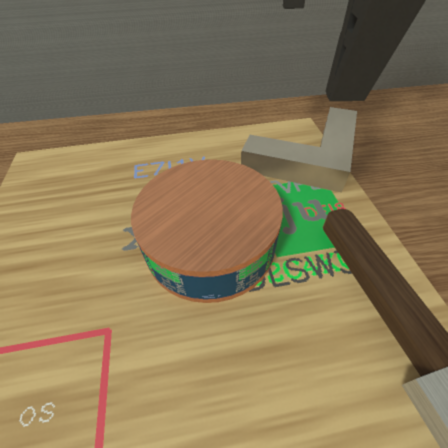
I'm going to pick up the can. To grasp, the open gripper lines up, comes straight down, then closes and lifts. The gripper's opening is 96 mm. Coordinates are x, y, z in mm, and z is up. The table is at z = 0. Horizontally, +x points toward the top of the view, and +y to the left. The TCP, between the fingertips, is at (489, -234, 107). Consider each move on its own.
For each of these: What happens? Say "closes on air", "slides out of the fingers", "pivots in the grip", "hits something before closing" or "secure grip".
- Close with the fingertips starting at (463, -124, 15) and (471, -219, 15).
hits something before closing
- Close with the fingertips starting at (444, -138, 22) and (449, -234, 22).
secure grip
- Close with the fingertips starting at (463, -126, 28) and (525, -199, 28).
slides out of the fingers
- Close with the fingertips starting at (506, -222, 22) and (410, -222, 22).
slides out of the fingers
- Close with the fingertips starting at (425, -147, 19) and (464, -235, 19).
secure grip
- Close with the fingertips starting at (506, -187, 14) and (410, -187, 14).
secure grip
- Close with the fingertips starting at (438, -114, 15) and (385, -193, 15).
closes on air
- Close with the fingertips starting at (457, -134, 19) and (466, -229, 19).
secure grip
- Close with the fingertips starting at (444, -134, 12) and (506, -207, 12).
secure grip
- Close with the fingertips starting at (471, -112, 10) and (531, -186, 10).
closes on air
